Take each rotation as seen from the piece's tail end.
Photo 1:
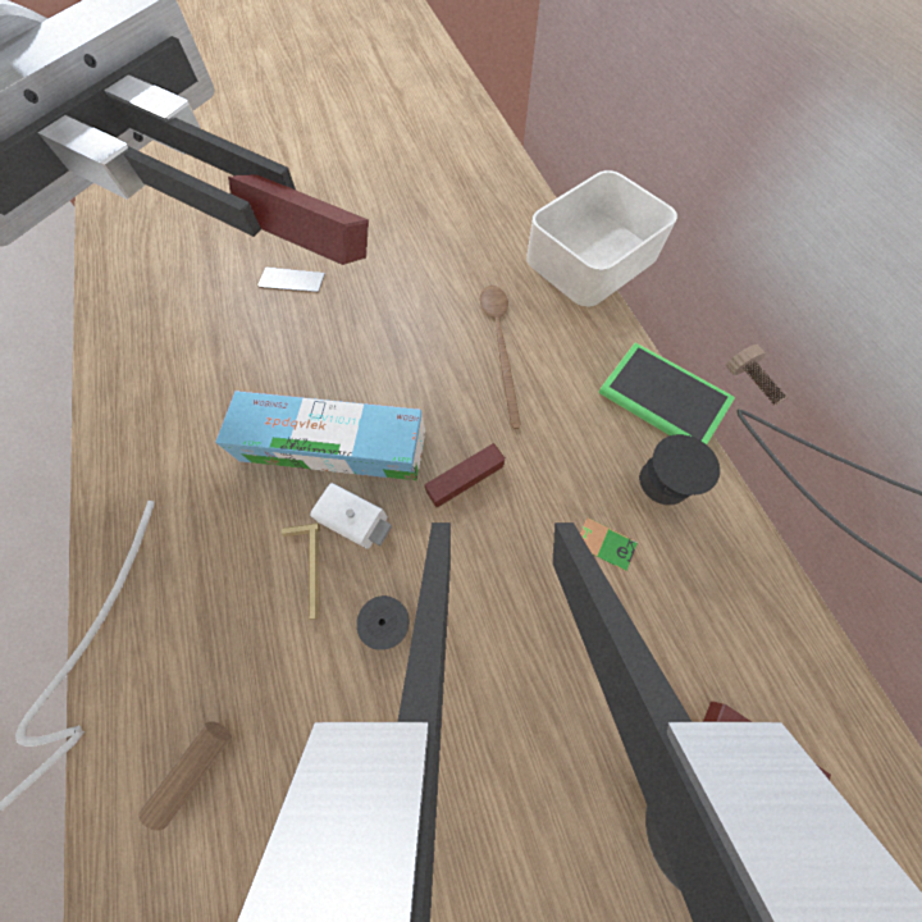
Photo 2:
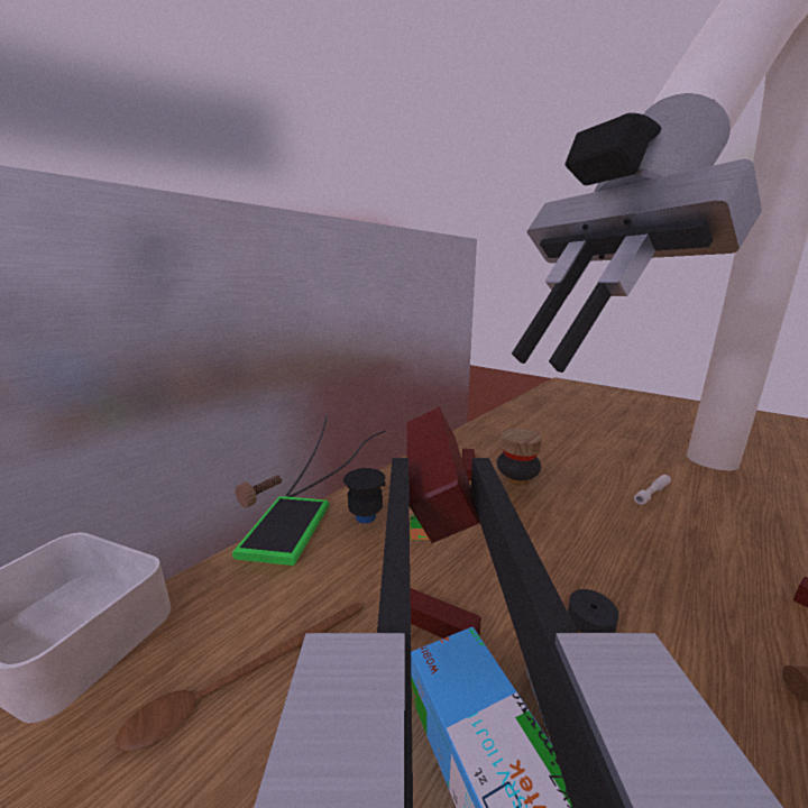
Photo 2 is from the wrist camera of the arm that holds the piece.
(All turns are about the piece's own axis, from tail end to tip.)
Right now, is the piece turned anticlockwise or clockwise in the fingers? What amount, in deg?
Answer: anticlockwise, 27.5 degrees
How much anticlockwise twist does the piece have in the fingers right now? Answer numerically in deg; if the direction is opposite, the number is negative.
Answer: 27.5
